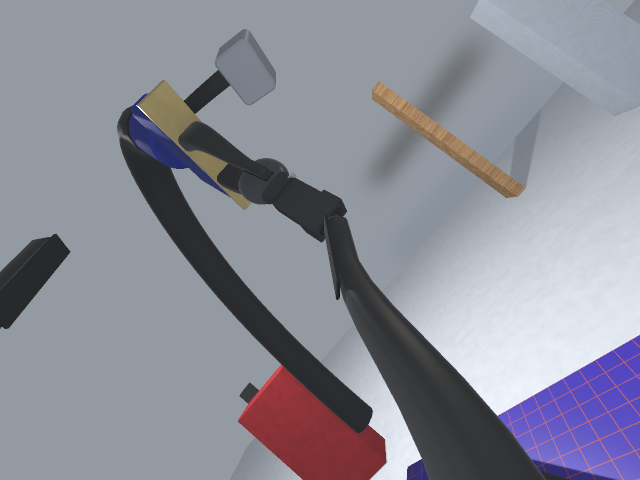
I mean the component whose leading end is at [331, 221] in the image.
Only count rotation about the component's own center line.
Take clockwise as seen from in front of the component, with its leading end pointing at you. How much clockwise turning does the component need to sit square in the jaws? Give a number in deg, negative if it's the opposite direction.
2
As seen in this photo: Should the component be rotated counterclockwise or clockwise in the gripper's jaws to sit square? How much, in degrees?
2 degrees clockwise
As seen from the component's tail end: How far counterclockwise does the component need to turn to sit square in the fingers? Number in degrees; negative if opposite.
2
